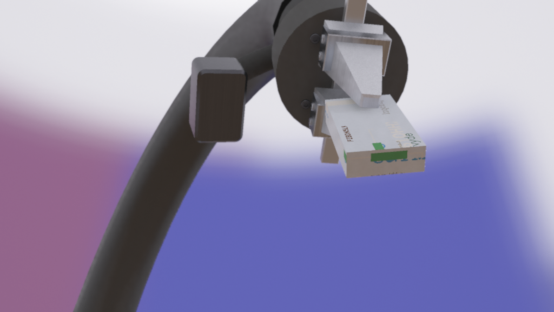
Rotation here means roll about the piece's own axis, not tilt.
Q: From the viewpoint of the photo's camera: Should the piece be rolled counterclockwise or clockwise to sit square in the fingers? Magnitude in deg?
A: 10 degrees clockwise
